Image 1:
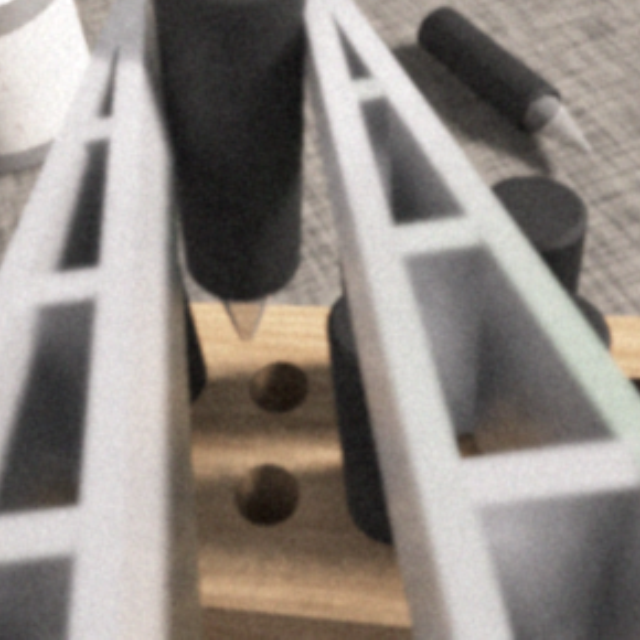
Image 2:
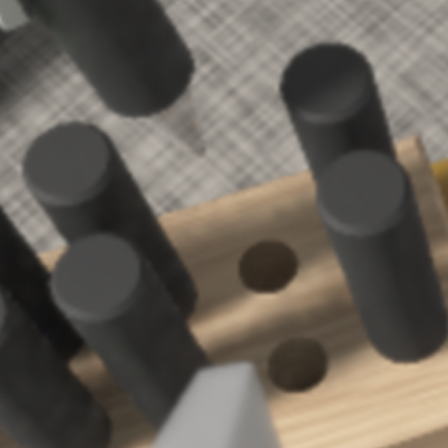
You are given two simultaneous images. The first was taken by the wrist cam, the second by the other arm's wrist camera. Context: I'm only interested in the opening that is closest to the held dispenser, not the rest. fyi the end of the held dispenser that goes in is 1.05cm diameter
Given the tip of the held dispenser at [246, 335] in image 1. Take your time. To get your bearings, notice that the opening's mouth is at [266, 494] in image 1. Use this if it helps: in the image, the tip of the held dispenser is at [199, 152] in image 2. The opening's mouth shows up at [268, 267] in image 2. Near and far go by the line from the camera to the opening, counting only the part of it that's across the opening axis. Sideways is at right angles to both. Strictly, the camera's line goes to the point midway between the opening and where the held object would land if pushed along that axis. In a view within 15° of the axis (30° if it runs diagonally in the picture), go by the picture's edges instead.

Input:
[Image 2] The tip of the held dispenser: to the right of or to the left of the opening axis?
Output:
Left

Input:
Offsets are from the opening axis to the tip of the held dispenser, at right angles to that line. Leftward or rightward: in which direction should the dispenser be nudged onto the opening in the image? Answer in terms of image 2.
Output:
Rightward

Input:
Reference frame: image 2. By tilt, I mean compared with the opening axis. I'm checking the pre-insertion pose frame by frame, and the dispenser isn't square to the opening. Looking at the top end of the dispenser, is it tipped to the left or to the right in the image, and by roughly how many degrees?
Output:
To the left, about 6°

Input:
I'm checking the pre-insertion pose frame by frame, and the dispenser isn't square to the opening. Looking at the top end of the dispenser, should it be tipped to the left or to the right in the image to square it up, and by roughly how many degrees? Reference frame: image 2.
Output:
To the right, about 6°

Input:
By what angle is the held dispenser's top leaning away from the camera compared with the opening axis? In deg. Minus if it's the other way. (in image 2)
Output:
6
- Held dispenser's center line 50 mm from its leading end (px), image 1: [233, 71]
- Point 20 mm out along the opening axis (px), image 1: [251, 427]
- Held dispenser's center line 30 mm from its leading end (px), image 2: [113, 28]
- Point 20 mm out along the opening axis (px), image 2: [241, 210]
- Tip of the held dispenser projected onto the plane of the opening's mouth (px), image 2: [261, 276]
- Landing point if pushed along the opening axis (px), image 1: [278, 486]
